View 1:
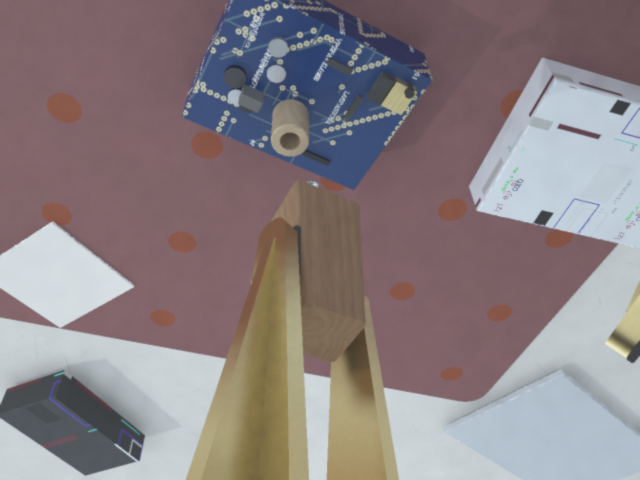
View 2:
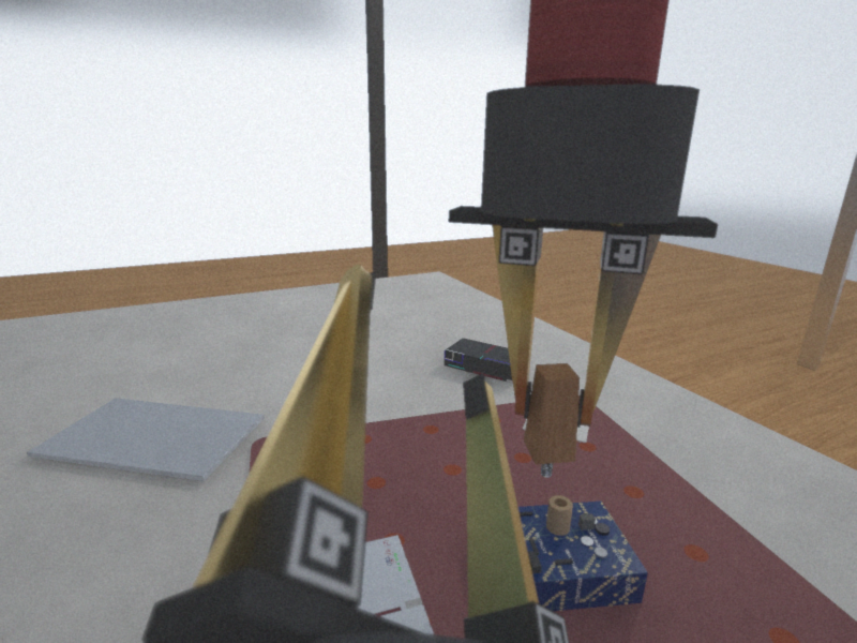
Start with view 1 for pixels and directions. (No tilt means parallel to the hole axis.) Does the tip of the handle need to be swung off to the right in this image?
Yes.
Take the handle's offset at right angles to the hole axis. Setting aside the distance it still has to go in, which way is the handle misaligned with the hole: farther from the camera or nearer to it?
Farther
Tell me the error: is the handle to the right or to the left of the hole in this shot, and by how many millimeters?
To the right, 7 millimeters
